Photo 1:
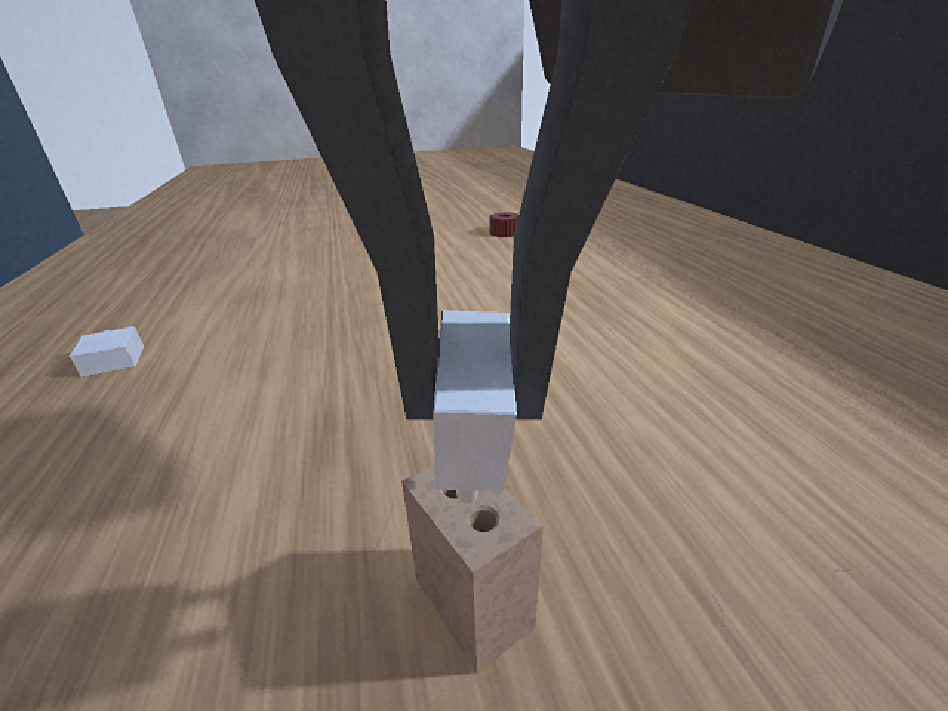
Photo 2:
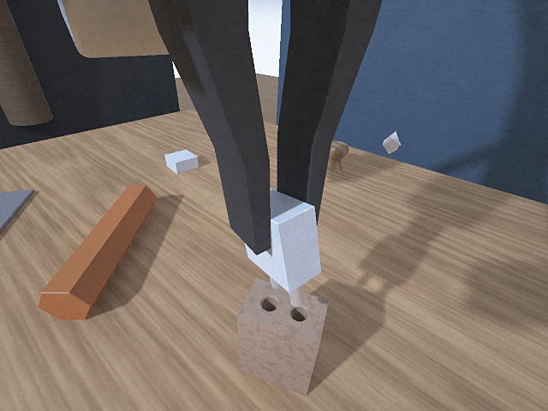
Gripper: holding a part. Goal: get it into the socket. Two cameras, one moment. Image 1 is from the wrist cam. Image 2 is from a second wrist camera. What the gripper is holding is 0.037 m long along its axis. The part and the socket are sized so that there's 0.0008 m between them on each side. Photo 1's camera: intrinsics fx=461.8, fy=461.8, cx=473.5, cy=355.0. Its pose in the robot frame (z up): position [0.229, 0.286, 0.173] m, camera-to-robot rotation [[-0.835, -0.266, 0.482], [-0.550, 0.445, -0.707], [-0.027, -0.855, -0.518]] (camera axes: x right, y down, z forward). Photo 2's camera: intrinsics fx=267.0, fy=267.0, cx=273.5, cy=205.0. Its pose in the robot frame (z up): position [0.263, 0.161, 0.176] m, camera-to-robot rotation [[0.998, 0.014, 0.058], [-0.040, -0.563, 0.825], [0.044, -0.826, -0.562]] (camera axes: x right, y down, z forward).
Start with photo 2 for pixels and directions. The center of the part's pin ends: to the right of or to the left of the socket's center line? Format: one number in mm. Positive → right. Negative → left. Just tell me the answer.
0

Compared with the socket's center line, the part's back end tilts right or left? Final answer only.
Left

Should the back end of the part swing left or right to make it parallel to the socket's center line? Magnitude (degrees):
Right, 12°

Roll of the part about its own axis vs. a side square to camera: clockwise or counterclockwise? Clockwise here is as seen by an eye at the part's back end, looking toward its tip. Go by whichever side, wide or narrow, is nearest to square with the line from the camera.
Counterclockwise

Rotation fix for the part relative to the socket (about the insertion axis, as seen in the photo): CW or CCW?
CCW

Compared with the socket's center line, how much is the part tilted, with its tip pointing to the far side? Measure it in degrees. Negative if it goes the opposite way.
-7

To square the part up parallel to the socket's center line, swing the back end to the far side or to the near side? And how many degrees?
Near side, 7°
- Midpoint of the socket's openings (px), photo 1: [468, 502]
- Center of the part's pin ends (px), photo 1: [467, 469]
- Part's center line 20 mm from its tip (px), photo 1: [471, 416]
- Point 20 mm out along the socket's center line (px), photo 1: [465, 438]
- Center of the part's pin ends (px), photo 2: [287, 292]
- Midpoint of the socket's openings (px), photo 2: [284, 307]
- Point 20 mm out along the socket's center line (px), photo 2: [288, 272]
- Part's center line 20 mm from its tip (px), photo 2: [279, 247]
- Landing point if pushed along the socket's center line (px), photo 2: [285, 309]
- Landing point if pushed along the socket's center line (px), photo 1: [468, 499]

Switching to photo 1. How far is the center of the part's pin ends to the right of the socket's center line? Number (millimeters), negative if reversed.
0
